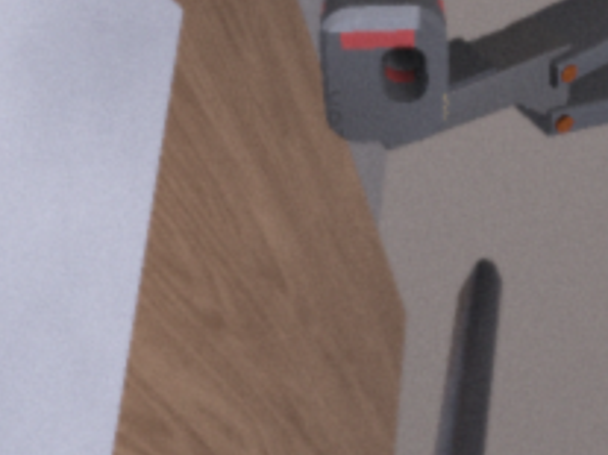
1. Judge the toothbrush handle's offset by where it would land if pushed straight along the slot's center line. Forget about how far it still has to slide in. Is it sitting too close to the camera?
No
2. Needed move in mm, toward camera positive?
24 mm
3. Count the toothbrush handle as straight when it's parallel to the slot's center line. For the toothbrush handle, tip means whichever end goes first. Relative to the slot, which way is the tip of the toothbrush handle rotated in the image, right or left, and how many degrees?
Right, 11 degrees
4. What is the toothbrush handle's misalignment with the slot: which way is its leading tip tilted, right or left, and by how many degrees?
Right, 11 degrees
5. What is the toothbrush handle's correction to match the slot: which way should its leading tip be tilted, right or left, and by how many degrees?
Left, 11 degrees
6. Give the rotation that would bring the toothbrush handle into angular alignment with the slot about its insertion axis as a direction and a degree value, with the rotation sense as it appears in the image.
anticlockwise 22 deg
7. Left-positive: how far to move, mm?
11 mm
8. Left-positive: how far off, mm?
-11 mm
